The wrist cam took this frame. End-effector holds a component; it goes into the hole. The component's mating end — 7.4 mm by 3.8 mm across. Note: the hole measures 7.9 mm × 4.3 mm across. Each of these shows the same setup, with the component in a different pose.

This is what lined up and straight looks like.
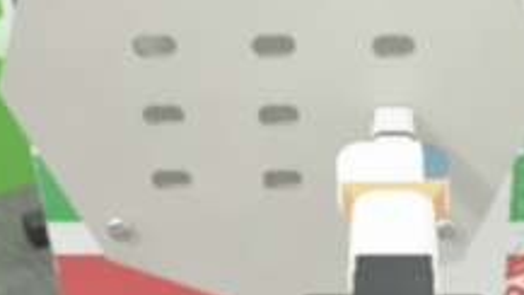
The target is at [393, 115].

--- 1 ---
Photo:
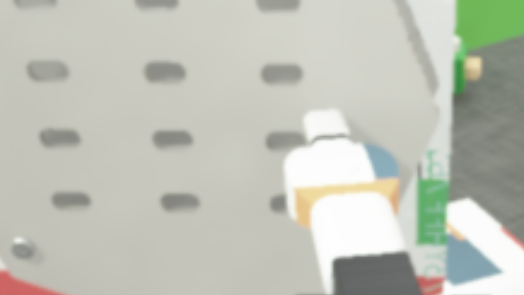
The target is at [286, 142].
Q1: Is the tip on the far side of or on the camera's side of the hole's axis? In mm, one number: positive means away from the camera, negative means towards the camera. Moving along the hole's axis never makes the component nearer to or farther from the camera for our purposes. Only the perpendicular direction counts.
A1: -6.6

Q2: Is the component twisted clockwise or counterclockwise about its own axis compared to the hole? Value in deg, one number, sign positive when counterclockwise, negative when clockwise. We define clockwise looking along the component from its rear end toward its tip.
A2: 0
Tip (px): [323, 119]

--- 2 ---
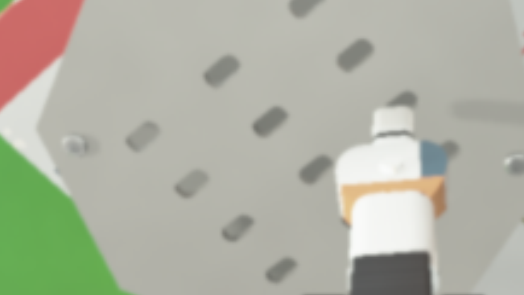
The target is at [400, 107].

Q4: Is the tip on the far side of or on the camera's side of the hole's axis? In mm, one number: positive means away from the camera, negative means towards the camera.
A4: -1.4

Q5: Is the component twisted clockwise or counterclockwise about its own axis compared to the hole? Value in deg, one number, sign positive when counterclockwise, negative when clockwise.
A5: -34
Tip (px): [393, 116]

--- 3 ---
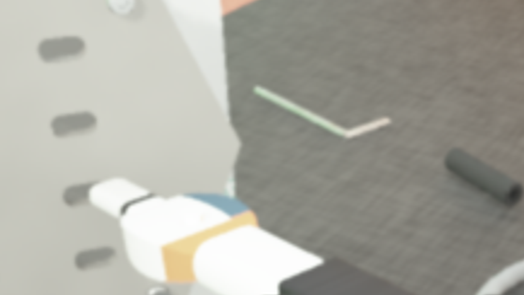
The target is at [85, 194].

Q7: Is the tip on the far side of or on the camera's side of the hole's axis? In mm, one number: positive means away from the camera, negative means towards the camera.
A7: -1.1

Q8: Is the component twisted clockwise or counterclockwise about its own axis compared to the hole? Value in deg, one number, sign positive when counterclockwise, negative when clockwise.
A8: 1
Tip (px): [107, 191]
